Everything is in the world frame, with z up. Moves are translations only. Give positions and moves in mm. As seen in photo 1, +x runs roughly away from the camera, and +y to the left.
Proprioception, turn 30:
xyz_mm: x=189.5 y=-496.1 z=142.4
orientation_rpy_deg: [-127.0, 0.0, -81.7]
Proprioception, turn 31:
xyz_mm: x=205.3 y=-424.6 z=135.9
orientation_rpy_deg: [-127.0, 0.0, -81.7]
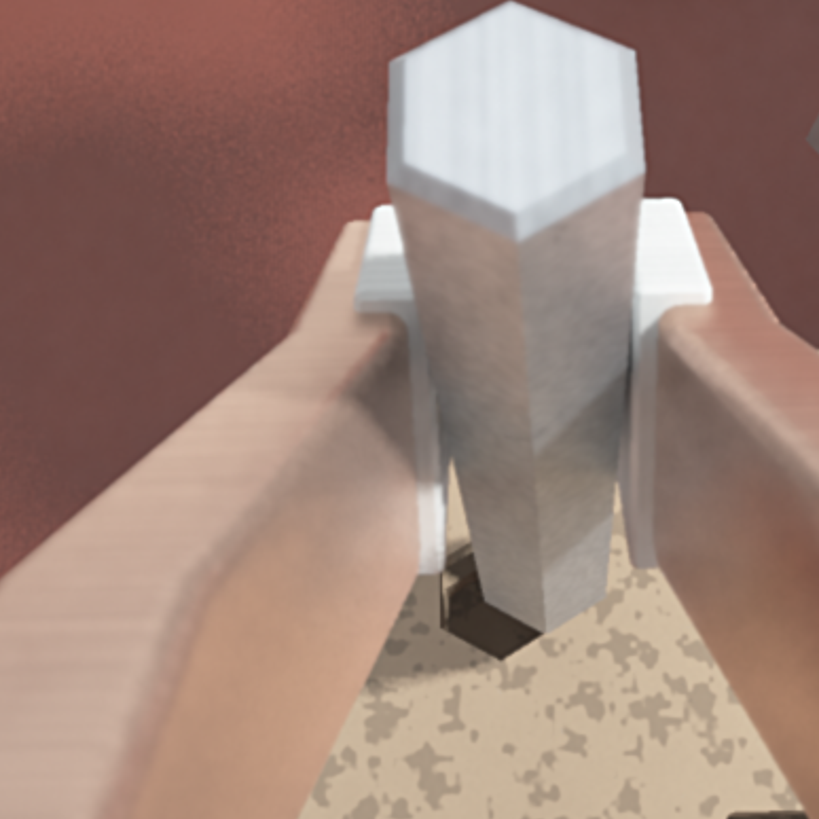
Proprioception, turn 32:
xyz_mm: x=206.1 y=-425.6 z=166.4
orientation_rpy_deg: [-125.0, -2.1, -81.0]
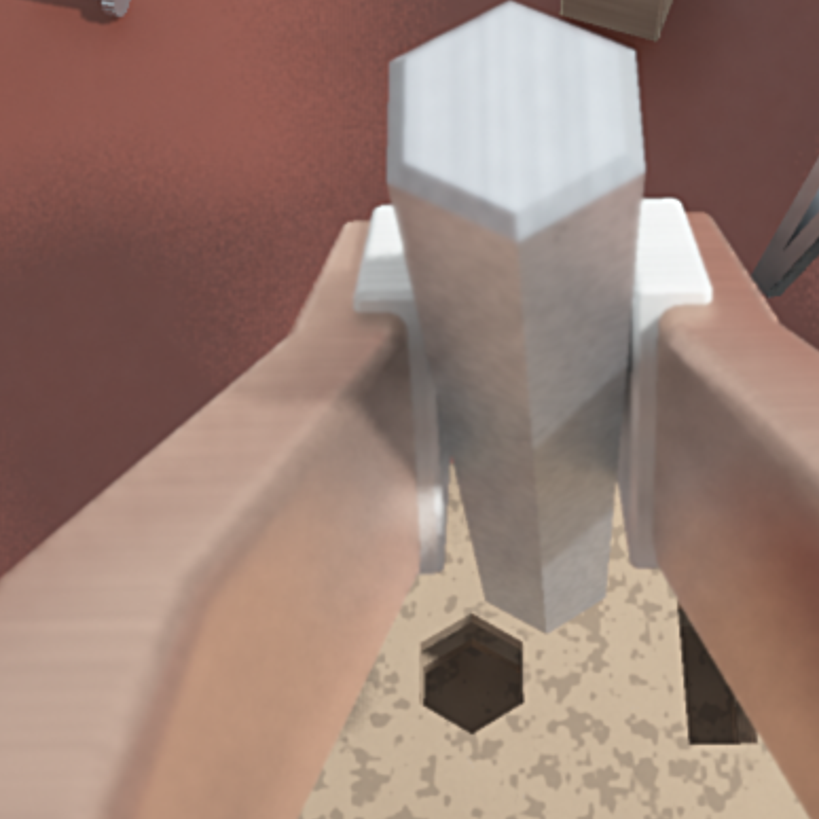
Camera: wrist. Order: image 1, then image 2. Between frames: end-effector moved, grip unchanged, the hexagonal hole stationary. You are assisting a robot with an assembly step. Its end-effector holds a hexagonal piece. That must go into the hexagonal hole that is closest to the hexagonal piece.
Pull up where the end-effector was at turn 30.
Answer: x=189.5 y=-496.1 z=142.4
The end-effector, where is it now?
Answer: x=206.1 y=-425.6 z=166.4
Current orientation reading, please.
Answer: [-125.0, -2.1, -81.0]
